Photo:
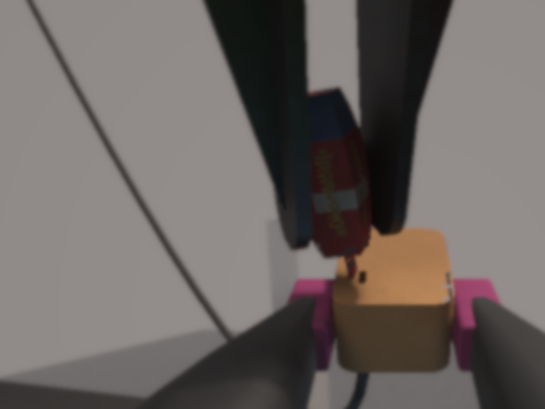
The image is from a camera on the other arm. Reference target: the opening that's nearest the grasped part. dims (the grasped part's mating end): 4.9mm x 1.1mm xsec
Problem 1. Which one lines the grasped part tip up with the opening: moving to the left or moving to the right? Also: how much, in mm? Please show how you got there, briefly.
Leading end at (353, 274), opening at (362, 277)
Gap along the axis ≈ 0.9 mm
Pushed straight in, it lands at (353, 278)
Its miss has a component of 8.6 px to the left
Scale that way ≈ 4.6 px/mm
Offset = 8.6 / 4.6 = 1.9 mm
So: 1.9 mm right

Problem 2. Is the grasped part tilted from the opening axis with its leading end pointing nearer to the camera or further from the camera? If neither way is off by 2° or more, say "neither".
Nearer

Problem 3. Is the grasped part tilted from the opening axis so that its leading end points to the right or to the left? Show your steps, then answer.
Leading end at (353, 274)
30 mm back along its center line: (322, 133)
If it were straight, that would be at (347, 135)
The difference has a component of 25.2 px to the left
At about 5.28 px/mm, that's 25.2 / 5.28 = 4.8 mm
Its rear end leans asin(4.8 / 30) = 9° that way, so its leading end points to the right
So: Right

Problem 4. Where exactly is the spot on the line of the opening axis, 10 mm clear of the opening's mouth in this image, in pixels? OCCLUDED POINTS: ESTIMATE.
(360, 235)
